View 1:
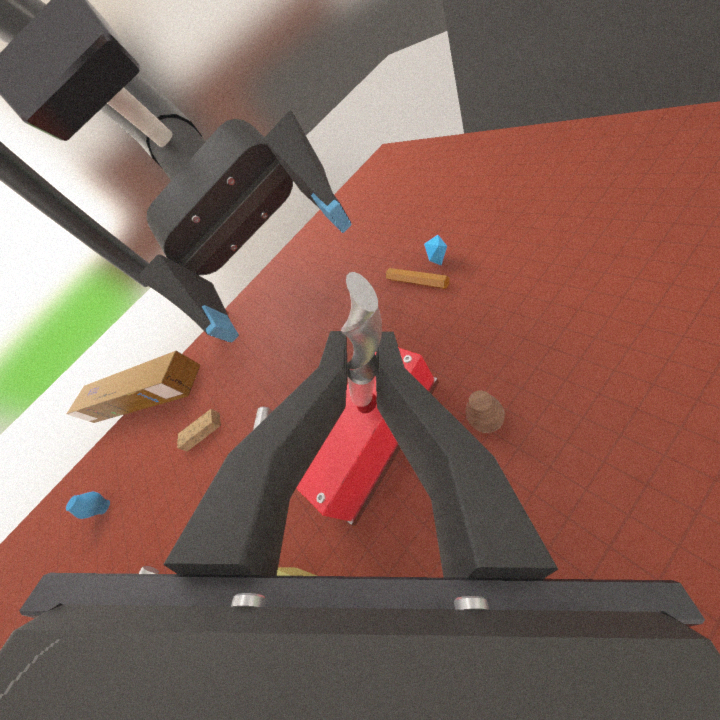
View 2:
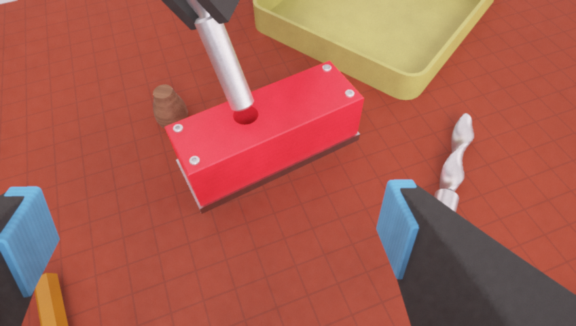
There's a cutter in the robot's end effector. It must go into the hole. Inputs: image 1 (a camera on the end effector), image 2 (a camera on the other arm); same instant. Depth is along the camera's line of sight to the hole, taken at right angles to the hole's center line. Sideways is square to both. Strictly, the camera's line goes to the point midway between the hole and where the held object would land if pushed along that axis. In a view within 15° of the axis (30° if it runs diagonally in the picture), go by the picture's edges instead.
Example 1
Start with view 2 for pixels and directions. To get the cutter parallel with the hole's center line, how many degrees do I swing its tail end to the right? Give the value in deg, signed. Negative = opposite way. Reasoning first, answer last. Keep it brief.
Leading end at (243, 106)
30 mm back along its center line: (219, 47)
If it were straight, that would be at (235, 58)
The difference has a component of 15.2 px to the left
At about 2.31 px/mm, that's 15.2 / 2.31 = 6.6 mm
Its tail end leans asin(6.6 / 30) = 13° that way, so its leading end points to the right
Final answer: +13
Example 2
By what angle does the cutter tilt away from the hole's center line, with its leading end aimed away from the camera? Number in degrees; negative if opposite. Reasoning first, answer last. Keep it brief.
If it were straight, the cutter would be seen about 43° from end-on
It's seen about 70° from end-on
Its tail end leans 70 - 43 = 27° further from the camera, so its leading end points nearer to the camera
Final answer: -27
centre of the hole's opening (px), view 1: (366, 402)
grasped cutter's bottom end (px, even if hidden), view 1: (361, 396)
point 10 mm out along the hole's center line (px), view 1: (358, 395)
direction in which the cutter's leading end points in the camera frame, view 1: [0.00, 0.36, 0.93]
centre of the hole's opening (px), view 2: (245, 115)
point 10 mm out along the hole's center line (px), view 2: (243, 101)
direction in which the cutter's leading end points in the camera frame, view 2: [0.31, 0.81, 0.49]
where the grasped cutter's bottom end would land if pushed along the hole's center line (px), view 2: (245, 116)
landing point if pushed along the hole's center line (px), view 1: (366, 401)
